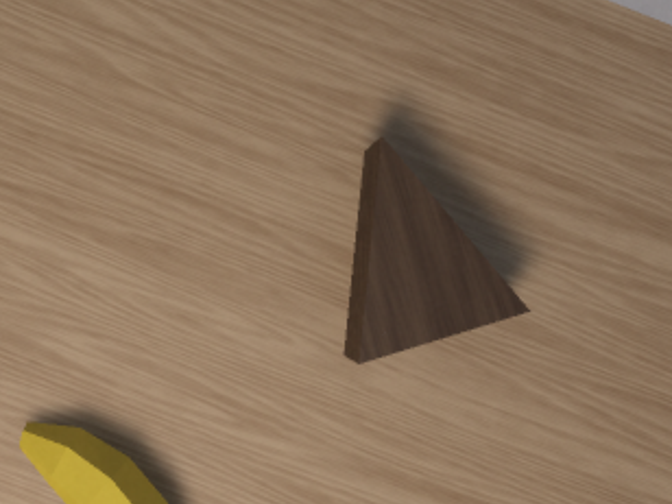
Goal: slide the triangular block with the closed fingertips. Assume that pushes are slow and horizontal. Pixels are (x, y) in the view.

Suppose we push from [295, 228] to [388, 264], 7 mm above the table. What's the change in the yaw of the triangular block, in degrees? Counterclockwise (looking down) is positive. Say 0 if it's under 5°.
0

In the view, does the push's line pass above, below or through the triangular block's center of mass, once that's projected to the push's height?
Through it

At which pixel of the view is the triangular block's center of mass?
[412, 271]

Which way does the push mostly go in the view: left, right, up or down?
right
